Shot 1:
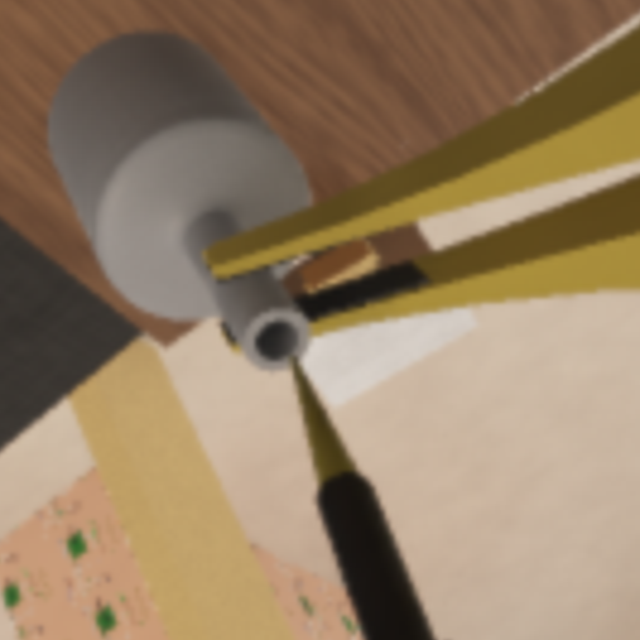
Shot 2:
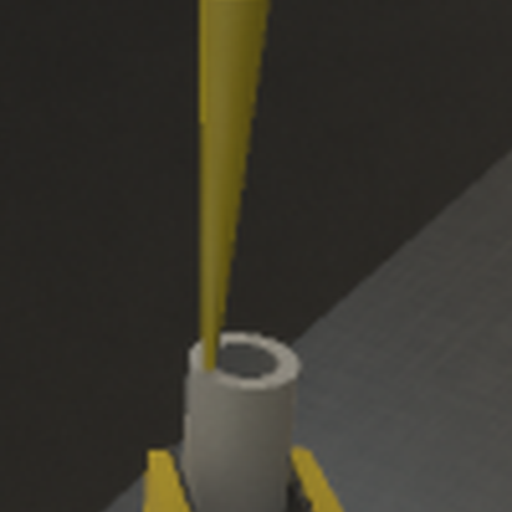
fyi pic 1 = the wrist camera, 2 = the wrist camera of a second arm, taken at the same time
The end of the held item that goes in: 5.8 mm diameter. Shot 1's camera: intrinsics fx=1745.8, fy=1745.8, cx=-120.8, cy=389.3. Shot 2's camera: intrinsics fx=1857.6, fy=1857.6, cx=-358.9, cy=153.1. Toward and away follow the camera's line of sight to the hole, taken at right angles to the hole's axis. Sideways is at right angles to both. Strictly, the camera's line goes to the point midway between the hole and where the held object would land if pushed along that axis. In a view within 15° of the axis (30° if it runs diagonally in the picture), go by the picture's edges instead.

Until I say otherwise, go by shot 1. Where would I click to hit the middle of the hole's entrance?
[277, 340]

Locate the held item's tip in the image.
[293, 359]

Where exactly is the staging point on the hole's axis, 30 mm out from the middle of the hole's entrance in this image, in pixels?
[342, 446]

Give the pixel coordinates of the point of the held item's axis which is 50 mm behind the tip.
[367, 557]

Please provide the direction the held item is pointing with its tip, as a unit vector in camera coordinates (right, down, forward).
[0.04, -0.47, 0.88]

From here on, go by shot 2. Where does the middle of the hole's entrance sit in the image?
[244, 360]

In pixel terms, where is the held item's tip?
[208, 369]

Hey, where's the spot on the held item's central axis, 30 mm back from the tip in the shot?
[230, 54]

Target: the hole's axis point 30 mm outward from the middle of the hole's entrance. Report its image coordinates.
[268, 60]

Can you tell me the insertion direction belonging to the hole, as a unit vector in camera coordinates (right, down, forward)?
[0.07, 0.90, 0.42]

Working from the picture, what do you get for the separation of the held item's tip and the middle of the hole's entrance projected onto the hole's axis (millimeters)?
0.2 mm

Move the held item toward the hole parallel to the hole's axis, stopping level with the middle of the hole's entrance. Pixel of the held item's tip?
[208, 371]

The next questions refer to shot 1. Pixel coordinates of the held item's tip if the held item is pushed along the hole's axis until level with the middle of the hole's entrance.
[293, 359]

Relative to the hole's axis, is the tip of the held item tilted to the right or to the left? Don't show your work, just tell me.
right

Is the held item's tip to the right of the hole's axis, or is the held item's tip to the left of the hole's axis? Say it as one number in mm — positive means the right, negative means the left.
0.6

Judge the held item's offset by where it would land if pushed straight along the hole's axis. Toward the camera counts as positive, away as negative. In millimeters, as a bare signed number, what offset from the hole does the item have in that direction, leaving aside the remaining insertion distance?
-3.9

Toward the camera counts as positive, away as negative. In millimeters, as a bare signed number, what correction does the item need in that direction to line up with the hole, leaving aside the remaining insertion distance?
3.9
